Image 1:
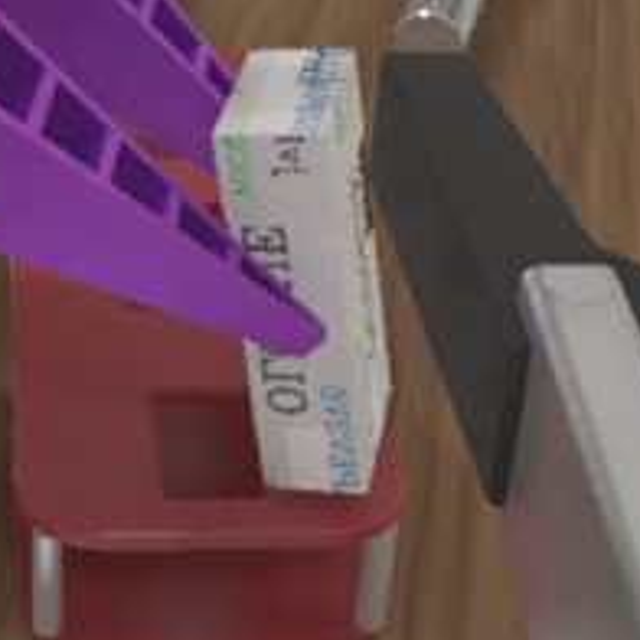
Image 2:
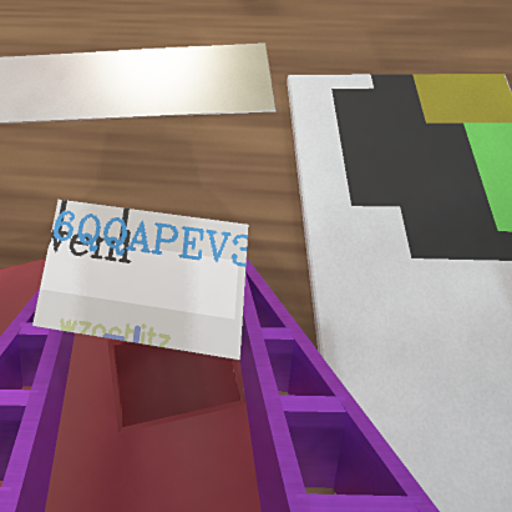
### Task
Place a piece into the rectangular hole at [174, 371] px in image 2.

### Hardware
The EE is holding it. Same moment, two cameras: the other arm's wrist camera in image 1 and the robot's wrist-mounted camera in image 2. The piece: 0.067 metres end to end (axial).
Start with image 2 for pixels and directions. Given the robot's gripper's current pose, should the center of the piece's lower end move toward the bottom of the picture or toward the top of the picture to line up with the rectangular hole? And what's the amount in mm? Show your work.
Tip at (167, 277), rectangular hole at (174, 371)
Gap along the axis ≈ 2.8 mm
Pushed straight in, it lands at (168, 279)
Its miss has a component of 91.5 px toward the top of the picture
Scale that way ≈ 4.45 px/mm
Offset = 91.5 / 4.45 = 20.6 mm
Final answer: down, 20.6 mm
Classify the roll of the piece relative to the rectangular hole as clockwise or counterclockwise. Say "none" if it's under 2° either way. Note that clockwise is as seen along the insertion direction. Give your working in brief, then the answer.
Across its tip, its midline runs from (163, 313) to (171, 243)
Matched to the rectangular hole, that would run from (174, 312) to (161, 243)
So it's rolled about 19° clockwise
Final answer: clockwise
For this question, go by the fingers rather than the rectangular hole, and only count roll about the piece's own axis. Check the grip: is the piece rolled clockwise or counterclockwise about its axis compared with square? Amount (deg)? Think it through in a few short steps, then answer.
Across its tip, its midline runs from (163, 313) to (171, 243)
Square in the fingers, that would run from (167, 313) to (168, 243)
So it's rolled about 7° clockwise
Final answer: clockwise, 7°
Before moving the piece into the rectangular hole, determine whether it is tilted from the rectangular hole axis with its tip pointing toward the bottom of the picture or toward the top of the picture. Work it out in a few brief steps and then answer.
Tip at (167, 277)
50 mm back along its center line: (152, 275)
If it were straight, that would be at (150, 219)
The difference has a component of 54.7 px toward the bottom of the picture
At about 5.99 px/mm, that's 54.7 / 5.99 = 9.1 mm
Its back end leans asin(9.1 / 50) = 10° that way, so its tip points toward the top of the picture
Final answer: up
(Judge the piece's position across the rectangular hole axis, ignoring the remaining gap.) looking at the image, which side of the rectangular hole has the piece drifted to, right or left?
left
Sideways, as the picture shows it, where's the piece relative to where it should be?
Too far left
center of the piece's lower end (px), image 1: (329, 436)
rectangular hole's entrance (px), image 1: (208, 440)
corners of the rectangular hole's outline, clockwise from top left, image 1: (152, 390), (246, 389), (268, 494), (166, 495)
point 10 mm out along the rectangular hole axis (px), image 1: (211, 393)
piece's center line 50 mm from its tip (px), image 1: (297, 186)
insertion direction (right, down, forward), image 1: [0.00, 0.88, 0.48]
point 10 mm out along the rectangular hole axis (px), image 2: (172, 368)
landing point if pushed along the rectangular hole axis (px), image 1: (328, 448)
